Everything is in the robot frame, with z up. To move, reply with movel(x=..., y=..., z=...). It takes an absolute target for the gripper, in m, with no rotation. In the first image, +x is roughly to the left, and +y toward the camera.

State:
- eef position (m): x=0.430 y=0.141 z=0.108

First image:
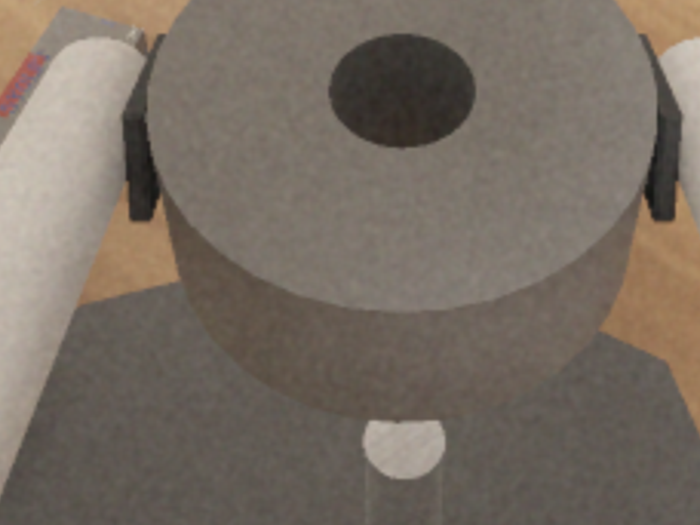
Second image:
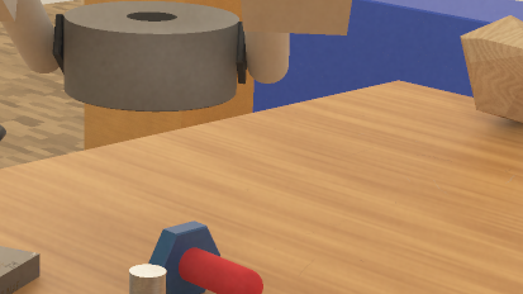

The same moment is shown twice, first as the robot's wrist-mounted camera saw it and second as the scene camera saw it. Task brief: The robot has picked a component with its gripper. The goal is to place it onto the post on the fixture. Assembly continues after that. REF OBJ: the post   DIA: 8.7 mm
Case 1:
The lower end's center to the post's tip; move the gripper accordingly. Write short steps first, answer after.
Now at x=0.430 y=0.141 z=0.108
Move by x=0.000 y=0.000 z=-0.043
x: 0.430 + 0.000 = 0.430
y: 0.141 + 0.000 = 0.141
z: 0.108 - 0.043 = 0.065
So: movel(x=0.430, y=0.141, z=0.065)
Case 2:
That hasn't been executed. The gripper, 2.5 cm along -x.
movel(x=0.405, y=0.141, z=0.108)
